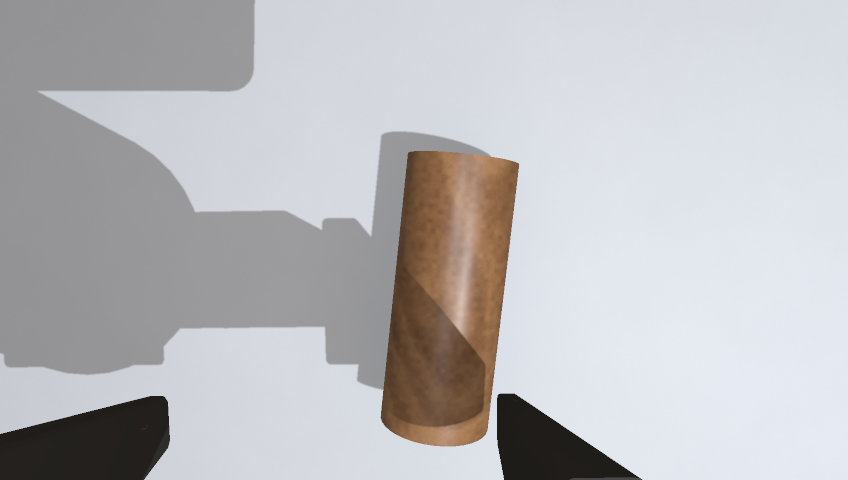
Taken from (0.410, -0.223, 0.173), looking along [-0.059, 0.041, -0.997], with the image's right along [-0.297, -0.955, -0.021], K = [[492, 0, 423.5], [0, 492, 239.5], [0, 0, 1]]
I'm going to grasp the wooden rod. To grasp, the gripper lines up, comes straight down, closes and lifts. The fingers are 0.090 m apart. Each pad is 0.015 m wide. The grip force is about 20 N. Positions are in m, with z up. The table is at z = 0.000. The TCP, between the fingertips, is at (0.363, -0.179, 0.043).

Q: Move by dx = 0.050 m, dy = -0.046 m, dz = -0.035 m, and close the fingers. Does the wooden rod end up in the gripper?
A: Yes.

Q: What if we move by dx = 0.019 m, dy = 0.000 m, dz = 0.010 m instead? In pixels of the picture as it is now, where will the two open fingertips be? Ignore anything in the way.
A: (122, 369) and (480, 366)

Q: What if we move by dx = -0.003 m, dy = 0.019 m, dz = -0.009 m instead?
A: (128, 435) and (432, 433)
